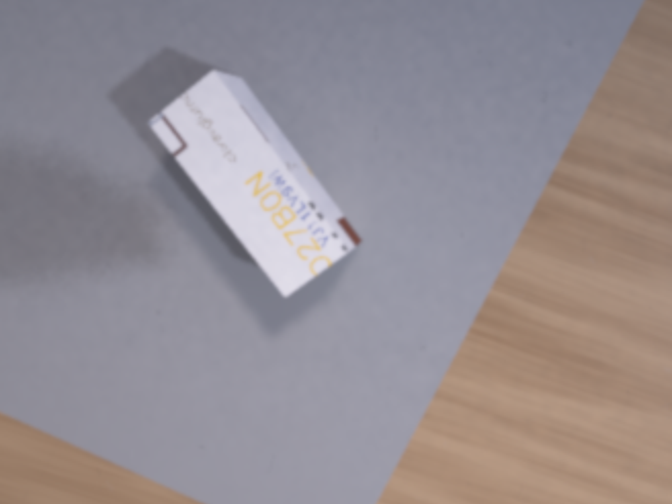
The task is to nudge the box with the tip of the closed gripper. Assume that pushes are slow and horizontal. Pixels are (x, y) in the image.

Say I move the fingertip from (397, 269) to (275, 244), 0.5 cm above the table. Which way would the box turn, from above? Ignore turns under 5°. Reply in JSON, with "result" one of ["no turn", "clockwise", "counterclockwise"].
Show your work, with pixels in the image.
In the image, it goes mostly left.
The center of mass is at (262, 186). Projected to the push's height, it's at (269, 184).
The push's line passes below the center of mass.
Pushing left, below the center of mass, turns it clockwise.
Answer: {"result": "clockwise"}
